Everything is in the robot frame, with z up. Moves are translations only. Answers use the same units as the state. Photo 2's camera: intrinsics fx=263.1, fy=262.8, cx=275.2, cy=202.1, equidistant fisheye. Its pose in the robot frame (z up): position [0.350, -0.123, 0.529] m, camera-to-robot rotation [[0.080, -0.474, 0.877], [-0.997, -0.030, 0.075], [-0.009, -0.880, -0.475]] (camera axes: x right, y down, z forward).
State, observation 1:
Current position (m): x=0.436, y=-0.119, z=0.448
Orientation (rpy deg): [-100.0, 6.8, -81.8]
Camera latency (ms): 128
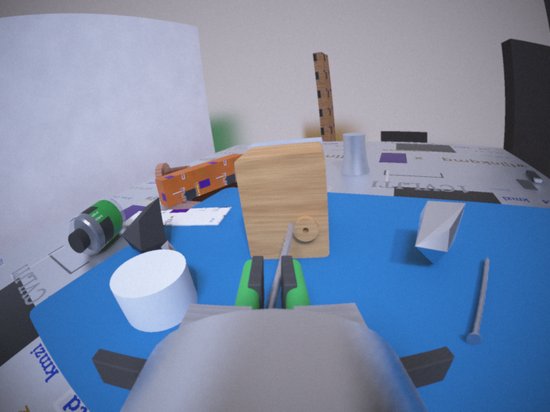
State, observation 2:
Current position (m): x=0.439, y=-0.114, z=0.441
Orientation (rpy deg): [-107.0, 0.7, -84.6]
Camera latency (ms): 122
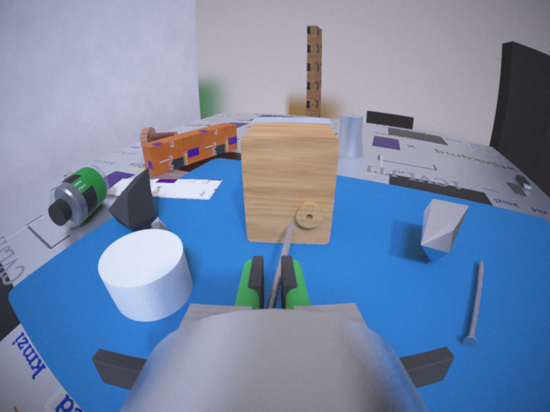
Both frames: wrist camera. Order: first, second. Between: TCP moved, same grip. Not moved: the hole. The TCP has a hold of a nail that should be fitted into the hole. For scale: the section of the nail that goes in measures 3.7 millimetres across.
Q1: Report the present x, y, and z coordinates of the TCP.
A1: x=0.439, y=-0.114, z=0.441
